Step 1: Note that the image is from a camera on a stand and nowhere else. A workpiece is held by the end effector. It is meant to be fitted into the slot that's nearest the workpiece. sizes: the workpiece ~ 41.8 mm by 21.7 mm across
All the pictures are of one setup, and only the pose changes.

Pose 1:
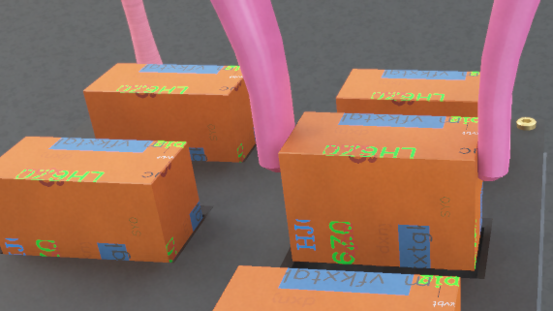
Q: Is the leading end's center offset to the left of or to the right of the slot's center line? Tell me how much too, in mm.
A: 0.0 mm

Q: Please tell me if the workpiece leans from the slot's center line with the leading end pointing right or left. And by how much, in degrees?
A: 0 deg

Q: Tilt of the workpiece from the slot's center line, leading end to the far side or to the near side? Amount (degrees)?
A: 0 deg

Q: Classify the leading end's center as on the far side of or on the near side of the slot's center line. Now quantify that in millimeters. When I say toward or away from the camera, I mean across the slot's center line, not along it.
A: 0.0 mm

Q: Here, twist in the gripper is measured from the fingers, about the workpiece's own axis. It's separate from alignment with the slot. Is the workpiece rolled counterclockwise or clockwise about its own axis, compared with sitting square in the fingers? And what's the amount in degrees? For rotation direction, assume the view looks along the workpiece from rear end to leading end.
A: 0 deg

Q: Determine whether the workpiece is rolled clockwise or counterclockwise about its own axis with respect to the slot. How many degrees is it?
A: 0 deg

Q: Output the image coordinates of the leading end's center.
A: (390, 241)

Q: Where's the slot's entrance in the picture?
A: (390, 242)

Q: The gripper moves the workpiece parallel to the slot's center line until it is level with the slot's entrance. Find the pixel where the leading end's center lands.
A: (390, 242)

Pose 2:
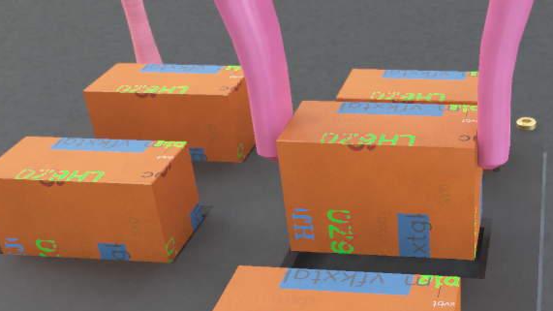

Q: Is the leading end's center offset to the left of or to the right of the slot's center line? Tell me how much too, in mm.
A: 0.0 mm

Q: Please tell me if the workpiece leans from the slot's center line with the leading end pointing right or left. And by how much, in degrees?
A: 0 deg

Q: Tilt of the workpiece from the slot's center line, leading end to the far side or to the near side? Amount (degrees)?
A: 0 deg

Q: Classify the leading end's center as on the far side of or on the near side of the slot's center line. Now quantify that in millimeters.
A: 0.0 mm

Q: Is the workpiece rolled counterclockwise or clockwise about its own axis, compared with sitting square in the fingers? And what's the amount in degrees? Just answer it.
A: 0 deg

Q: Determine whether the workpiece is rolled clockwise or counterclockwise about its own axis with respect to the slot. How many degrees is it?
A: 0 deg

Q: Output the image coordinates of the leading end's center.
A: (389, 231)

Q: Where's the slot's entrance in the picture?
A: (390, 242)

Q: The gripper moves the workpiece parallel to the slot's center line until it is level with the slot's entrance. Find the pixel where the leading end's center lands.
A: (390, 242)

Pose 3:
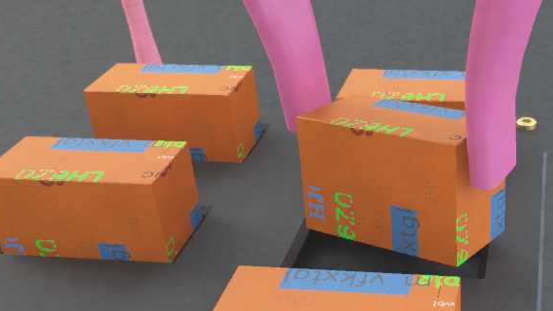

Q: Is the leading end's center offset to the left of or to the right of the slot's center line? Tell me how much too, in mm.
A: Right, 3.5 mm

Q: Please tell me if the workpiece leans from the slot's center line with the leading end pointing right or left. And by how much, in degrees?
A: Left, 1 deg

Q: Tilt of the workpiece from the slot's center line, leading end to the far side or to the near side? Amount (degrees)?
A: Near side, 7 deg

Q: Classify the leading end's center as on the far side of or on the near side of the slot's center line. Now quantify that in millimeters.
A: Far side, 1.1 mm

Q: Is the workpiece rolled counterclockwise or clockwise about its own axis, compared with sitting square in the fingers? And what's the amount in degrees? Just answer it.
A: Clockwise, 1 deg

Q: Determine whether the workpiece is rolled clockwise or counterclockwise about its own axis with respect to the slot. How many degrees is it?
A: Clockwise, 25 deg

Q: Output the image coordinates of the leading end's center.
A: (404, 230)

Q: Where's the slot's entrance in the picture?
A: (390, 242)

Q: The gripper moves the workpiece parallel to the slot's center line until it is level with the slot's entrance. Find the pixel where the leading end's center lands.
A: (405, 239)

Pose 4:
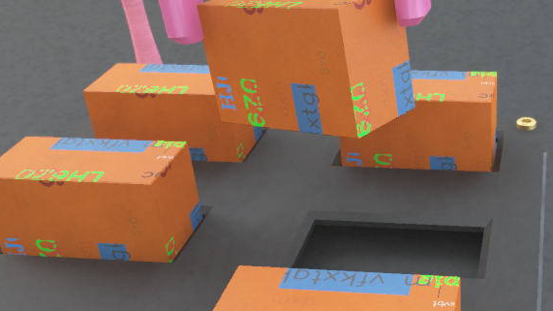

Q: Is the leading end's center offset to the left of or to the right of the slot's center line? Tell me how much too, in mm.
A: Left, 14.7 mm

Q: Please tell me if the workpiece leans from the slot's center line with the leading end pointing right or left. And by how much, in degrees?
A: Right, 4 deg

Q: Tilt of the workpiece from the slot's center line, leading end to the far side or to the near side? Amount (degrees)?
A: Near side, 6 deg

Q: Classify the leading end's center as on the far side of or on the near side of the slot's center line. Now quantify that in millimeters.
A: Far side, 17.9 mm

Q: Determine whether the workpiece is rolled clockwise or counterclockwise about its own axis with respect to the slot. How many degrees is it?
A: Clockwise, 25 deg

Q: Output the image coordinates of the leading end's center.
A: (317, 115)

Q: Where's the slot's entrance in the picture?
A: (390, 242)

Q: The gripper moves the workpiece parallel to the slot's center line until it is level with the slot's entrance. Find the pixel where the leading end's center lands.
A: (327, 210)

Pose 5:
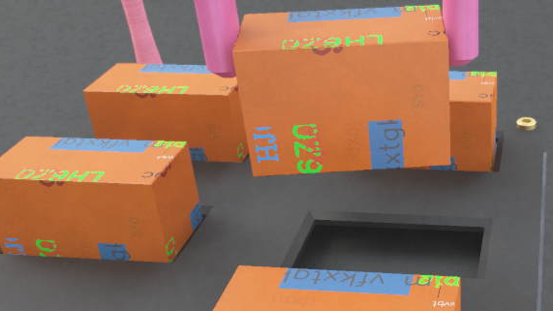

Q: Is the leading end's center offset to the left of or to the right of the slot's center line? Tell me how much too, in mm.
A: Left, 7.1 mm

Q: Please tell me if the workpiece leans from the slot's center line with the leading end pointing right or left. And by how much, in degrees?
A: 0 deg

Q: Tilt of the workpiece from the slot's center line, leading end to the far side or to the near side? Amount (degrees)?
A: Far side, 1 deg

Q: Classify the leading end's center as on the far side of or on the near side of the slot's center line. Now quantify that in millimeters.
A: Far side, 1.9 mm

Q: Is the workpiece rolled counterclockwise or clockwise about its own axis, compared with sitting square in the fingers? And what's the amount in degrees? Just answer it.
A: 0 deg

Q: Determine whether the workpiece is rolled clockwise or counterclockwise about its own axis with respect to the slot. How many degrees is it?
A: Counterclockwise, 12 deg

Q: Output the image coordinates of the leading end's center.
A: (352, 148)

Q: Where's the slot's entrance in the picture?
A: (390, 242)

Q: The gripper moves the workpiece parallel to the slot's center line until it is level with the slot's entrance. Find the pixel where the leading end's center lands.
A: (360, 240)

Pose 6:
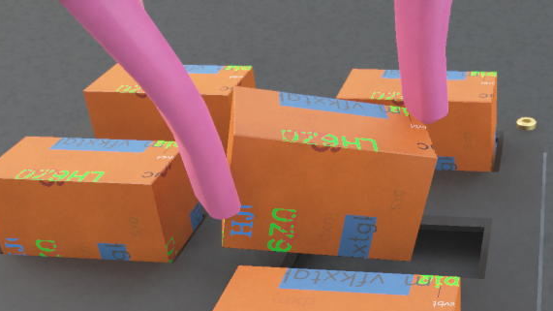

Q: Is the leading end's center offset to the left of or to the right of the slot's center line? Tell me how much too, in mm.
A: Left, 17.2 mm

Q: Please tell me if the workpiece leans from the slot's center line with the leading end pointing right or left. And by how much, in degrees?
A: Left, 14 deg

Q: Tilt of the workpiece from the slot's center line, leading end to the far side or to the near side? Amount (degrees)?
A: Far side, 4 deg

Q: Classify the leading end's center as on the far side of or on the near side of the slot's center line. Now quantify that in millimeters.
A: Near side, 0.2 mm

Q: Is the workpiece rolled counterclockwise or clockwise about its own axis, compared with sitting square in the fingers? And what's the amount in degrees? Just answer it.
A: Clockwise, 24 deg

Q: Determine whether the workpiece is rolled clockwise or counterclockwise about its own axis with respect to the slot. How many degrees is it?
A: Counterclockwise, 18 deg

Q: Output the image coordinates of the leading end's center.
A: (315, 227)

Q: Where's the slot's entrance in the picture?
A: (390, 242)

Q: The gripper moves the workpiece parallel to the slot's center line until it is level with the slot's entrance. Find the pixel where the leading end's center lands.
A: (317, 248)

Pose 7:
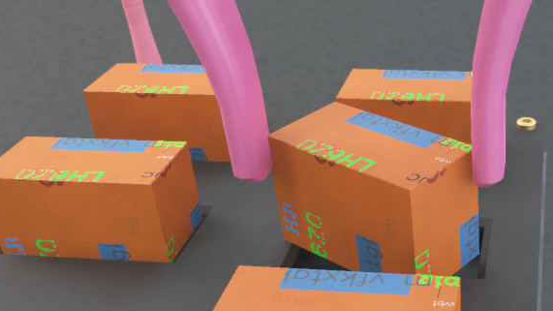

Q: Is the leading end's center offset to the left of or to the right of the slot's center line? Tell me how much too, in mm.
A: Left, 2.6 mm

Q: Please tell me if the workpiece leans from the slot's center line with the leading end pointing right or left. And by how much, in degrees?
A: Right, 2 deg

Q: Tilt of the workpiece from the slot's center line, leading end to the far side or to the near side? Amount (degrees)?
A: Far side, 2 deg

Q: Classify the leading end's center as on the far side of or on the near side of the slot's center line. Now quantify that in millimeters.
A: Near side, 2.9 mm

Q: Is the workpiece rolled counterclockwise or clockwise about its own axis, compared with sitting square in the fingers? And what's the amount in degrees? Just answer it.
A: Clockwise, 32 deg

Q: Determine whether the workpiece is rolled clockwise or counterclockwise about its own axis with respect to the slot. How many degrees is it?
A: Clockwise, 32 deg

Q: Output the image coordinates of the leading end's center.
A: (379, 247)

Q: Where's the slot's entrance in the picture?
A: (390, 242)

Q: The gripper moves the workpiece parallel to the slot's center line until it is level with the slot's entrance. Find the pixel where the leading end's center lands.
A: (379, 249)
